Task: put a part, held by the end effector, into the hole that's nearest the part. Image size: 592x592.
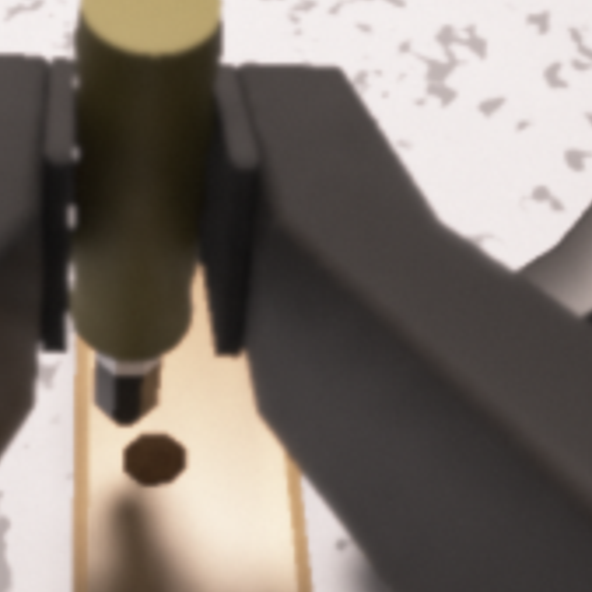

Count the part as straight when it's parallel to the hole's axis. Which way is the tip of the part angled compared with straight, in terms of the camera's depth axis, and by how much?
Away from the camera, 2°

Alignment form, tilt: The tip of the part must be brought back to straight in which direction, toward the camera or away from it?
The tip must be brought back 2° toward the camera.

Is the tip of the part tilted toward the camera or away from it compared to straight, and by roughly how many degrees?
Away from the camera, 2°

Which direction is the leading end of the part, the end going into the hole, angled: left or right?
left

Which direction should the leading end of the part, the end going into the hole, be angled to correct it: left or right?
right

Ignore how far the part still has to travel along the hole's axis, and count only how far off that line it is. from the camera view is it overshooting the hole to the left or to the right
to the left

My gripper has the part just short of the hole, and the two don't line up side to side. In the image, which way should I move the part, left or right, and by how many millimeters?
Right, 3 mm

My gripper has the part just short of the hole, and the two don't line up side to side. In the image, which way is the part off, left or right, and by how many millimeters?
Left, 3 mm
